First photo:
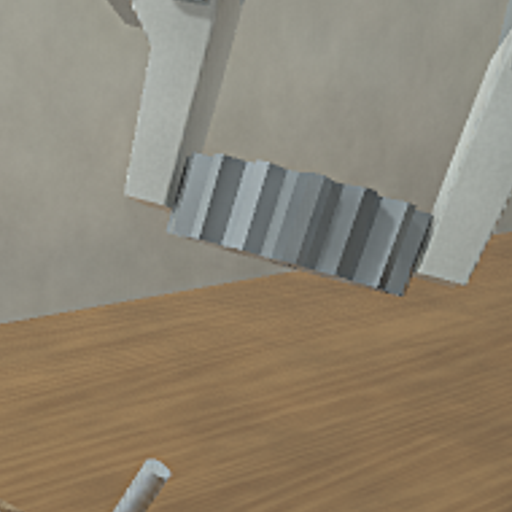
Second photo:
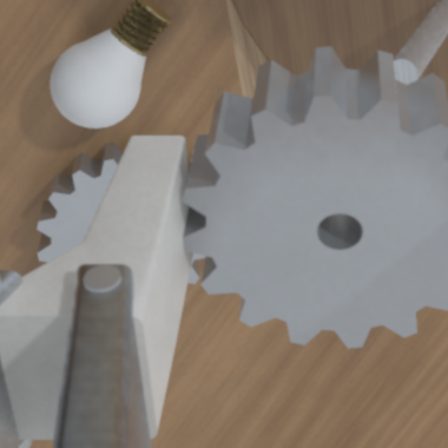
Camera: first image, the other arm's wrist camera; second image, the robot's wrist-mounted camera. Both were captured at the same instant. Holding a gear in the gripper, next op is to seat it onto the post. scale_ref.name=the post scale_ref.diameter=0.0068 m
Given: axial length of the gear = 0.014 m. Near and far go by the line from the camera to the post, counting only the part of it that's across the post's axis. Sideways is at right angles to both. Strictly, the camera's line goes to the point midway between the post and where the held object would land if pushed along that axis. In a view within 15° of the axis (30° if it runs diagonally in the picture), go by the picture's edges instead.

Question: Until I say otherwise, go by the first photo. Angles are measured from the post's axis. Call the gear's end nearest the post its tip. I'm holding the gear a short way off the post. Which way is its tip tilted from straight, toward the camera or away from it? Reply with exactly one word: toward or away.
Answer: toward

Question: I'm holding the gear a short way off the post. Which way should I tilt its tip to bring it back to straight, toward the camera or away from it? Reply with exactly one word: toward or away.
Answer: away

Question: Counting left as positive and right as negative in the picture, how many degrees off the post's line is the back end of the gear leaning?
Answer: 16°
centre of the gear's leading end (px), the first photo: (282, 264)
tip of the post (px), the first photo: (158, 468)
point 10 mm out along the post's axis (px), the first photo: (179, 435)
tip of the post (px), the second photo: (402, 74)
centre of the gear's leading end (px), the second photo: (339, 176)
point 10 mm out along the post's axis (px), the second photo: (391, 89)
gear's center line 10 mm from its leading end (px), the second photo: (339, 213)
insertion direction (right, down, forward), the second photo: [0.28, -0.33, 0.90]
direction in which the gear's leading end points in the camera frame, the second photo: [0.00, -0.51, 0.86]
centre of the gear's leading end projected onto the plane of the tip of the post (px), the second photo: (410, 73)
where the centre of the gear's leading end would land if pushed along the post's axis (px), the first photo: (151, 464)
